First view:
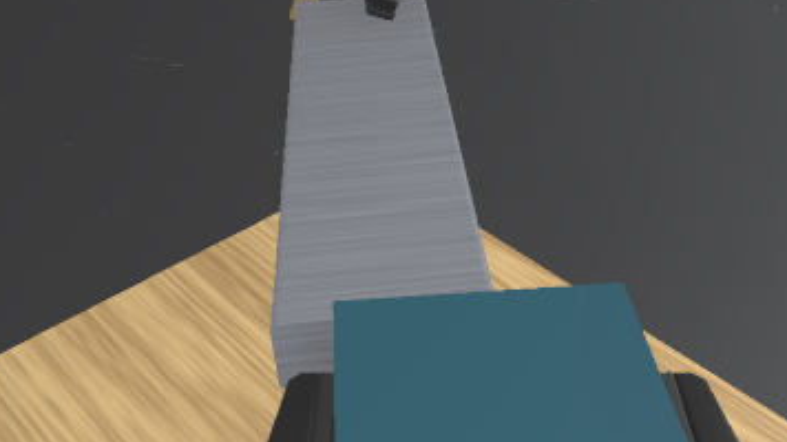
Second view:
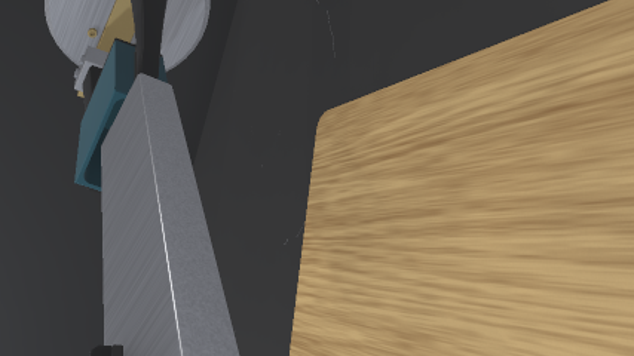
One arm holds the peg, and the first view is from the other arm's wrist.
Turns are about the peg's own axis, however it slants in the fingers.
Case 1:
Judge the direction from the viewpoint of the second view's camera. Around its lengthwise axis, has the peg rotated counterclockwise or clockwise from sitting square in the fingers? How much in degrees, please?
23 deg clockwise
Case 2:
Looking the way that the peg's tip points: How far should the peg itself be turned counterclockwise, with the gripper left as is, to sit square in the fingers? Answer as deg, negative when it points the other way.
23
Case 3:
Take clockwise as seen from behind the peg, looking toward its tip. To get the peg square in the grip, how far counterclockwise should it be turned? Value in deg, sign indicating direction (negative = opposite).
23
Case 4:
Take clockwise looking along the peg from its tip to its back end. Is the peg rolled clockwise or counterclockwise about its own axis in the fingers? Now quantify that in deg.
23 deg counterclockwise
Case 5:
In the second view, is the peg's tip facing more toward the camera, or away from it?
away
